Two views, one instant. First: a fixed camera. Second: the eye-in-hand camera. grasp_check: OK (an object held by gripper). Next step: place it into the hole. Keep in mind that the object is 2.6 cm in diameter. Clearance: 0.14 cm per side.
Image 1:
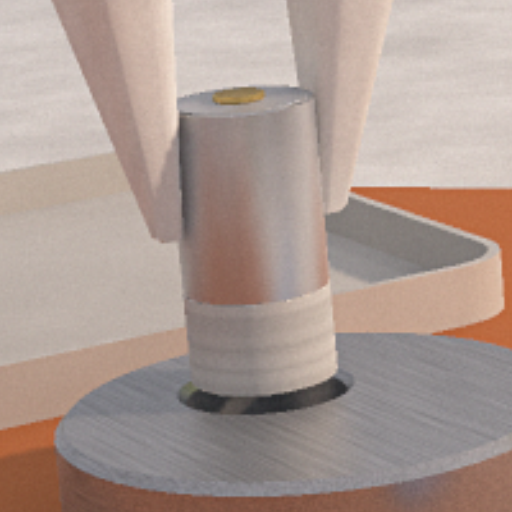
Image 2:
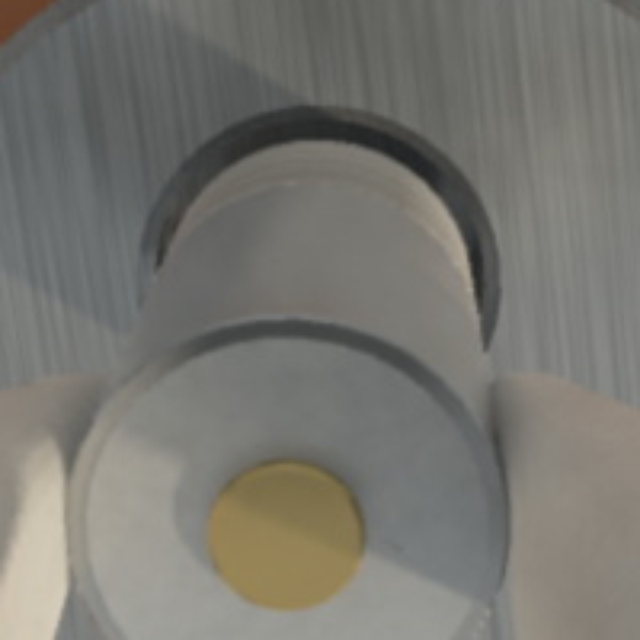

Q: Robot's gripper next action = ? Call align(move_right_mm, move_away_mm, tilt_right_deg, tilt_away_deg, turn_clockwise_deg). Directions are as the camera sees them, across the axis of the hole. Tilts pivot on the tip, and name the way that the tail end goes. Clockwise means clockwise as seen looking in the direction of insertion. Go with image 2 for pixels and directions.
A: align(0.0, 0.3, 0, 0, 0)
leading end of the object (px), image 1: [264, 375]
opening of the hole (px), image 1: [266, 387]
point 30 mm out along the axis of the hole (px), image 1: [251, 223]
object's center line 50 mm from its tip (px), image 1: [238, 99]
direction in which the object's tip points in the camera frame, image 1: [0.09, 0.97, 0.24]
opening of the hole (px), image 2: [319, 284]
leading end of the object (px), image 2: [318, 288]
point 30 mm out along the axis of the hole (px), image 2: [305, 404]
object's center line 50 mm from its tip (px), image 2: [287, 531]
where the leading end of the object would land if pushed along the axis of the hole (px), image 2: [319, 281]
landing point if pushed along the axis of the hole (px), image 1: [265, 387]
